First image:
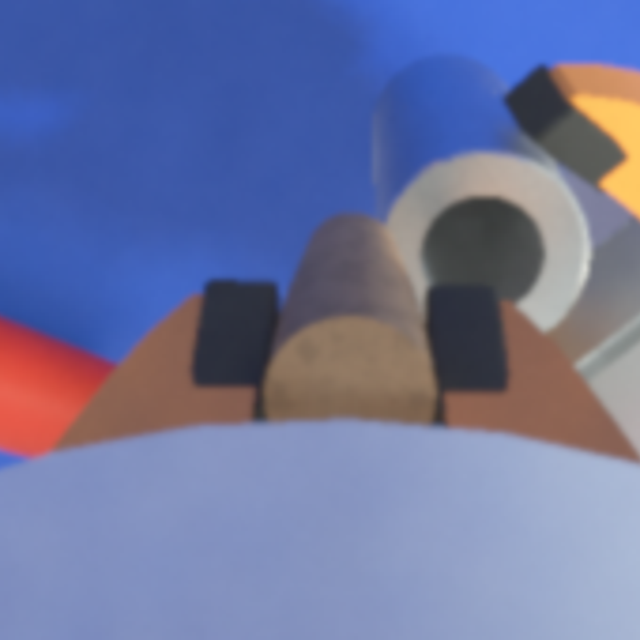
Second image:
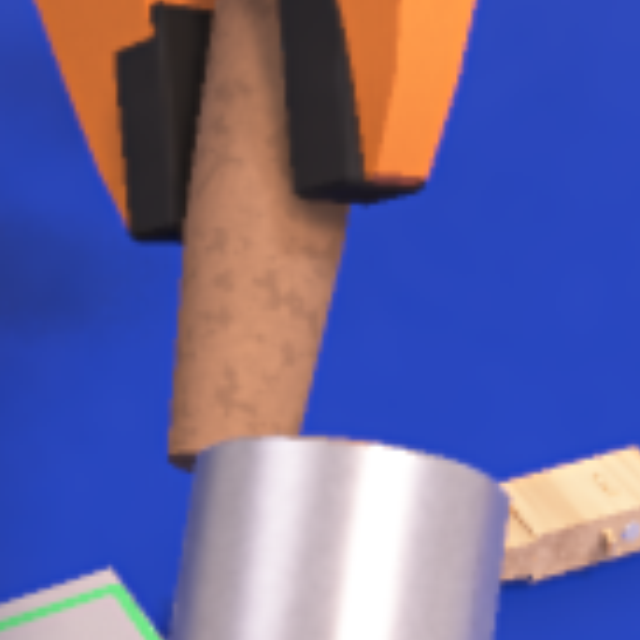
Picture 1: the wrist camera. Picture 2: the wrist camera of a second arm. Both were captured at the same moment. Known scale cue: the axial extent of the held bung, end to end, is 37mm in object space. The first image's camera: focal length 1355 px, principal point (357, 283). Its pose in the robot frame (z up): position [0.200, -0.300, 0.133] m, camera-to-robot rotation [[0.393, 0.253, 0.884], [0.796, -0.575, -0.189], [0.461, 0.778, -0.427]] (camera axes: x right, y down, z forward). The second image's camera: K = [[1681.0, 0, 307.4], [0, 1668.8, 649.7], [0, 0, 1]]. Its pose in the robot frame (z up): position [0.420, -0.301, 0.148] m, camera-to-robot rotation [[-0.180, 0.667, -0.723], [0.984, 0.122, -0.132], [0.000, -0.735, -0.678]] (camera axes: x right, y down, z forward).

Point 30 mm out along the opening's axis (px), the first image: (513, 361)
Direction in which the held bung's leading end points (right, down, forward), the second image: [-0.14, 0.98, -0.12]
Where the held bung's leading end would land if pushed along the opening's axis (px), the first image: (351, 251)
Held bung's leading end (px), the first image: (351, 256)
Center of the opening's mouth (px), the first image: (482, 255)
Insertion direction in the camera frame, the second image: [-0.14, 0.98, -0.12]
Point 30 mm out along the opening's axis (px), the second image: (409, 70)
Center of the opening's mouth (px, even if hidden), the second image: (353, 477)
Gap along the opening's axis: 1.5 mm
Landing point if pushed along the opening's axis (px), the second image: (225, 488)
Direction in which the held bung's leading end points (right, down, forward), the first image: [0.00, -0.30, 0.95]
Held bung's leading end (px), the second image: (228, 468)
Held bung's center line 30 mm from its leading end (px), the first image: (350, 362)
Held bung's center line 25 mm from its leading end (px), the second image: (276, 154)
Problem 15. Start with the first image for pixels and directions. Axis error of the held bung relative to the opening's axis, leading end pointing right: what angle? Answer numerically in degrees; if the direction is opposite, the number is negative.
0
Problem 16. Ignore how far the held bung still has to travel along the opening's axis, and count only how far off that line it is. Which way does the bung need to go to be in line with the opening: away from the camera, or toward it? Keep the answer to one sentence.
It needs to go away from the camera.
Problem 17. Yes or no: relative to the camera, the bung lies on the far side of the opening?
No
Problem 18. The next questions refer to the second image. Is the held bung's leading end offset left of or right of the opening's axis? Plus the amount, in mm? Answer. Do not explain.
Left, 9.0 mm
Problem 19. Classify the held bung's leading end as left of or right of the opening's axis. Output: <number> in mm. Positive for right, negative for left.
-9.0
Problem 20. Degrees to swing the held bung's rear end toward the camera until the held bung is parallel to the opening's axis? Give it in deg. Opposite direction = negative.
0
